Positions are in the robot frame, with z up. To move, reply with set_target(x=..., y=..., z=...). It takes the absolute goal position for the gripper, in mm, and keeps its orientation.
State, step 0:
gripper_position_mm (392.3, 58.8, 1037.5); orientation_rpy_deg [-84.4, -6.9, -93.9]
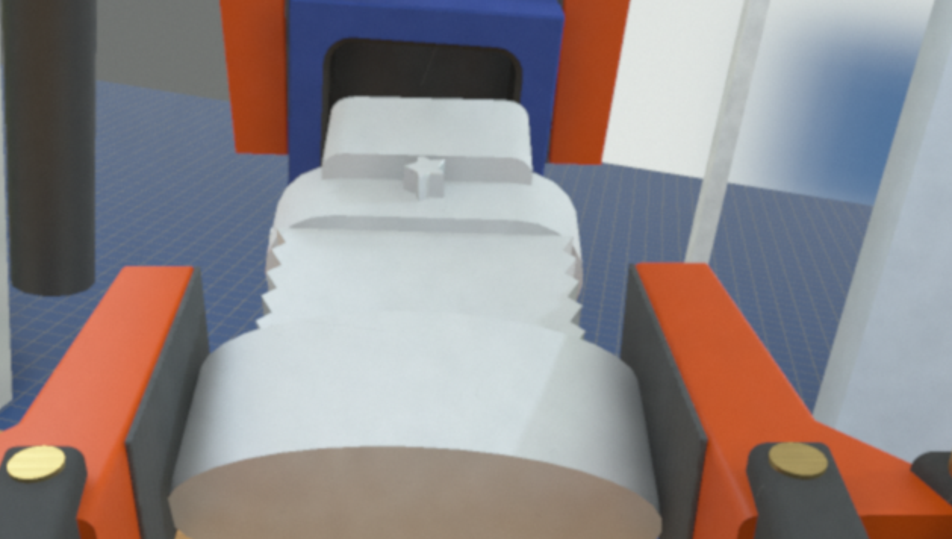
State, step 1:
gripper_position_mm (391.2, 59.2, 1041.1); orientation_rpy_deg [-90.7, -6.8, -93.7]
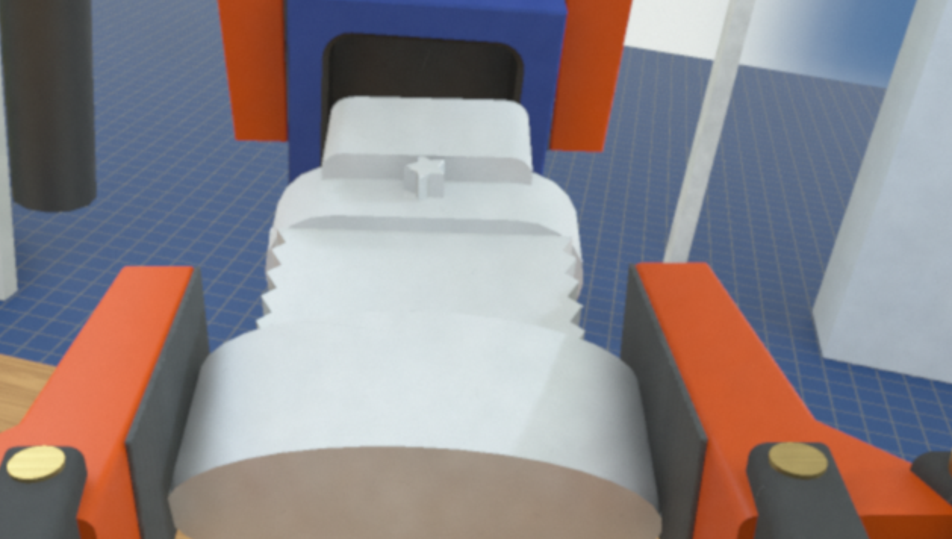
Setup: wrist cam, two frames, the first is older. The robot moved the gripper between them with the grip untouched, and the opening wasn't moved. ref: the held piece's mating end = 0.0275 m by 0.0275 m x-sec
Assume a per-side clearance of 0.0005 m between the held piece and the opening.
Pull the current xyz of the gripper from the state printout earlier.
(391.2, 59.2, 1041.1)
